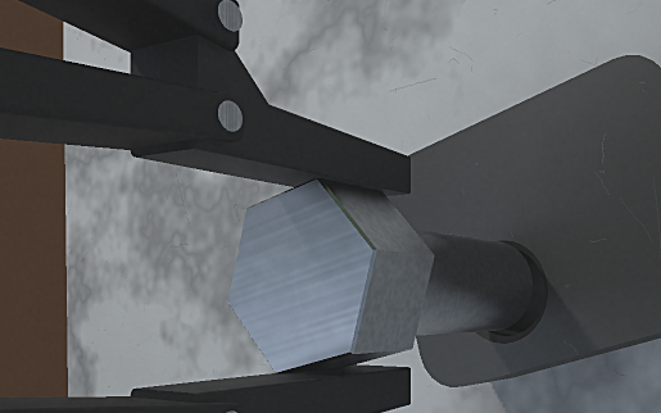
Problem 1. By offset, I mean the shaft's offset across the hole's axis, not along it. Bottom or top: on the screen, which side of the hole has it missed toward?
top
